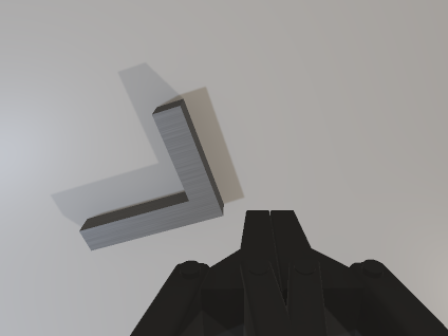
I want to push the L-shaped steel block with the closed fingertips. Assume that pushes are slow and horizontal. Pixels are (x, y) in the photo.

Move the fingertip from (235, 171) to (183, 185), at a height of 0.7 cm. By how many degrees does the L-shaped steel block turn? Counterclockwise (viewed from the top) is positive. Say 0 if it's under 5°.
0
